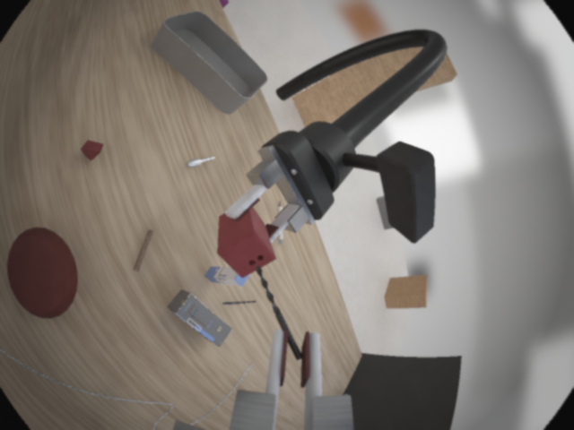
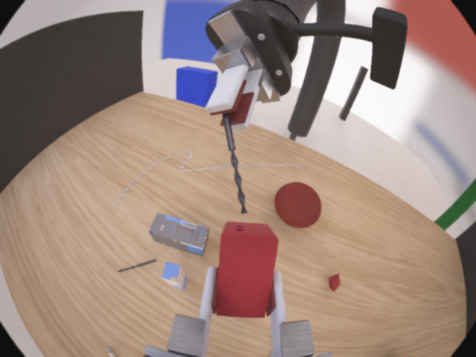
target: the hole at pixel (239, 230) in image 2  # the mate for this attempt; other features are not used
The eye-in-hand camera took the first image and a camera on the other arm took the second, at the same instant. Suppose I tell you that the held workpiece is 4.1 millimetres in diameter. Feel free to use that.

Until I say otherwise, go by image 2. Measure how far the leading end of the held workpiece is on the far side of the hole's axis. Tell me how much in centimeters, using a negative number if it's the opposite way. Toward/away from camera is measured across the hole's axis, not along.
+0.31

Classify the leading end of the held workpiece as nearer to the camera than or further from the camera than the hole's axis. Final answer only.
Further

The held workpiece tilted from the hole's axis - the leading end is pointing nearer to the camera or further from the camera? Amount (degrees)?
2.9° further

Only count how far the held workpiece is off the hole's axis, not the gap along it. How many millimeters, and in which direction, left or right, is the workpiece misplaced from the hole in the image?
1.7 mm, right

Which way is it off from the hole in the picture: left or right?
Right

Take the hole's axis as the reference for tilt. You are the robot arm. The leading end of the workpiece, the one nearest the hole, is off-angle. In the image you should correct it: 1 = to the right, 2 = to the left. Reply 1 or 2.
2

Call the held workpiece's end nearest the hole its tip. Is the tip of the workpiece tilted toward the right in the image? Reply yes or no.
yes
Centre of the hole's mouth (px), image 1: (260, 257)
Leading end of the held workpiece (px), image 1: (257, 266)
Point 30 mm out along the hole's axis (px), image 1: (268, 288)
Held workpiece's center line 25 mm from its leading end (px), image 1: (270, 297)
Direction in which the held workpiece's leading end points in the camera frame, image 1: [-0.40, -0.60, 0.69]
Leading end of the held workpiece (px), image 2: (244, 213)
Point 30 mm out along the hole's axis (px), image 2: (244, 176)
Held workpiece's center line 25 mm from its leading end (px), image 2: (236, 170)
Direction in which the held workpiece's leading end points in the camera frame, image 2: [0.19, 0.98, 0.00]
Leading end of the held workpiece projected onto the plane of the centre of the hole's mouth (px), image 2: (243, 228)
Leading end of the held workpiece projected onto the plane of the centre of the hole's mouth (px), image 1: (255, 258)

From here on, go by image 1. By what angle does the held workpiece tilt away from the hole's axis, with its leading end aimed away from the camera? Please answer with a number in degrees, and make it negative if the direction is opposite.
-13.6

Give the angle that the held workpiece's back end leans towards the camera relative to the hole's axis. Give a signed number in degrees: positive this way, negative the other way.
-13.6
